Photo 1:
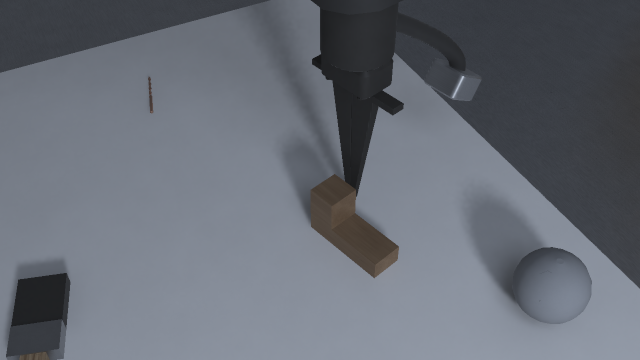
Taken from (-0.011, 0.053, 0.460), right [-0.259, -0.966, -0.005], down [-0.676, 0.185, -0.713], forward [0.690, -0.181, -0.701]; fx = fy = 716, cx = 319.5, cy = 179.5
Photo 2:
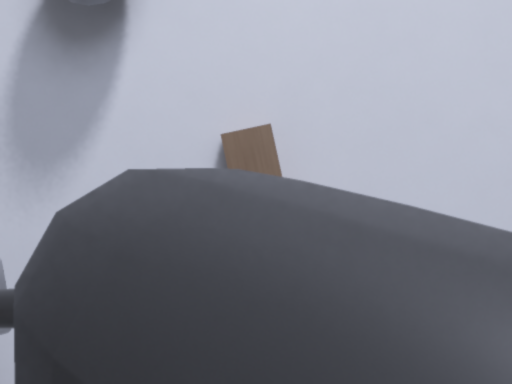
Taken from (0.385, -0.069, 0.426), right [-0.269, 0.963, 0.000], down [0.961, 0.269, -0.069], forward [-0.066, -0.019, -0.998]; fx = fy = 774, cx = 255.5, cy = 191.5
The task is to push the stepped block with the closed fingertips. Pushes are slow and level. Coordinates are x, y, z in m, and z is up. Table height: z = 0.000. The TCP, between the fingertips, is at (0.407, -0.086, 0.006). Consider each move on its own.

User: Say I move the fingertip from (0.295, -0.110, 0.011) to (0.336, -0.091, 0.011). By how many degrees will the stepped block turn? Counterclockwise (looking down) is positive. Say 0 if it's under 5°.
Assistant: 0

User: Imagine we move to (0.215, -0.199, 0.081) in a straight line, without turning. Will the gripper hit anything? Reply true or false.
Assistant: false

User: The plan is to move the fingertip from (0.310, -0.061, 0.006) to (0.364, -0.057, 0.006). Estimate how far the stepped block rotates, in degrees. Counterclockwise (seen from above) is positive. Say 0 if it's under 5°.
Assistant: 0

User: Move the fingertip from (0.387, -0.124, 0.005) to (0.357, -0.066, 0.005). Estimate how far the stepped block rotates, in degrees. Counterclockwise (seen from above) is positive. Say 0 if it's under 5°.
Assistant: -25

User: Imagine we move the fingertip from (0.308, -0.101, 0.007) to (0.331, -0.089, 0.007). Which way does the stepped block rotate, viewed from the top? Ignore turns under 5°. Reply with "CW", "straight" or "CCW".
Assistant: straight

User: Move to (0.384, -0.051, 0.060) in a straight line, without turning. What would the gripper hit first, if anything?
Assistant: The stepped block

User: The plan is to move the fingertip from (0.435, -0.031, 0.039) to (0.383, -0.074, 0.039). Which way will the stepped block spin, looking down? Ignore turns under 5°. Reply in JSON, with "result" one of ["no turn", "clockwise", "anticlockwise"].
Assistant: {"result": "clockwise"}

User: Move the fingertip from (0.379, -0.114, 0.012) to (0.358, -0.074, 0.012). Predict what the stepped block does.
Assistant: It slides, and turns clockwise by about 25° (seen from above).

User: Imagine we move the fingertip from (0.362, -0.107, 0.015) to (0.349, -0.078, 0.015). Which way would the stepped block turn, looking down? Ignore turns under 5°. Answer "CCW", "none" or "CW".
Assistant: CW

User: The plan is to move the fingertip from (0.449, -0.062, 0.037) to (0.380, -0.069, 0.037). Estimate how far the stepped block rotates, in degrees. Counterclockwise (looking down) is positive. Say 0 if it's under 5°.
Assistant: 0

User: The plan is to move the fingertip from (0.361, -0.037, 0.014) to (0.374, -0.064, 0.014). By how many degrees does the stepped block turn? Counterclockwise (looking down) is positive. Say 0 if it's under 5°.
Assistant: -11

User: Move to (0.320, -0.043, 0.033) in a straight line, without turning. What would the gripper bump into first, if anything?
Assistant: The stepped block

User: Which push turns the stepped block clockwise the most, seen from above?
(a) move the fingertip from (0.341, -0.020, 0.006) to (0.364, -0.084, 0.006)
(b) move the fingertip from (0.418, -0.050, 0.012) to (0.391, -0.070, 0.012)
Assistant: (b)

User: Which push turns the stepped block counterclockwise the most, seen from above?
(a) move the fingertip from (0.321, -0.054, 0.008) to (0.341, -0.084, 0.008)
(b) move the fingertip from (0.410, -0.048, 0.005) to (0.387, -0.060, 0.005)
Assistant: (a)

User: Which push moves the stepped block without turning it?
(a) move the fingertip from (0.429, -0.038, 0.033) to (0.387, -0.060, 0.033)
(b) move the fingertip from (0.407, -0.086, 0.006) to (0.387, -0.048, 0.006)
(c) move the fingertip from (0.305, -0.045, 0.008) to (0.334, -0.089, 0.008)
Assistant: (a)

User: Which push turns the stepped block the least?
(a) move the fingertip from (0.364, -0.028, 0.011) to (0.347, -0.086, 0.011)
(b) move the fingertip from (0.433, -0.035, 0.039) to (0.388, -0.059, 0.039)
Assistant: (b)
